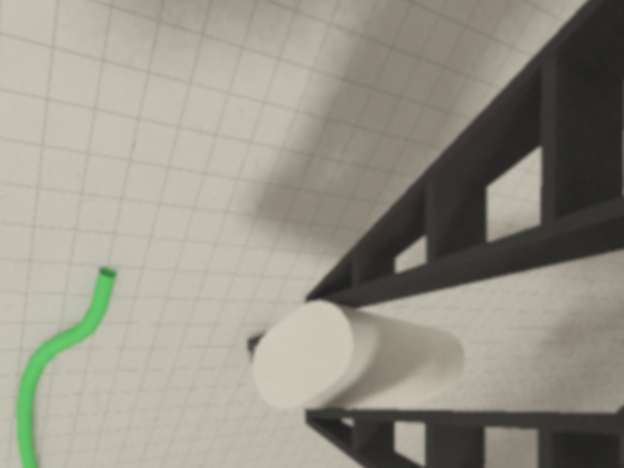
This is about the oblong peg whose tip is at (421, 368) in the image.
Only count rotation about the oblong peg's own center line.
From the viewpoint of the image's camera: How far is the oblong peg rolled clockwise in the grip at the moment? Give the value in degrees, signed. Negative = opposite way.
-28
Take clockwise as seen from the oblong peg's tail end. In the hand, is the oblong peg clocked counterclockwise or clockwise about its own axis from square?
counterclockwise
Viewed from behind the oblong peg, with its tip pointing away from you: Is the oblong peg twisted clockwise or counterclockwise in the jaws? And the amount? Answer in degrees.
28 degrees counterclockwise
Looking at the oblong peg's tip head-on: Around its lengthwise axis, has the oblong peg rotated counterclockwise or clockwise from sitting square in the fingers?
clockwise
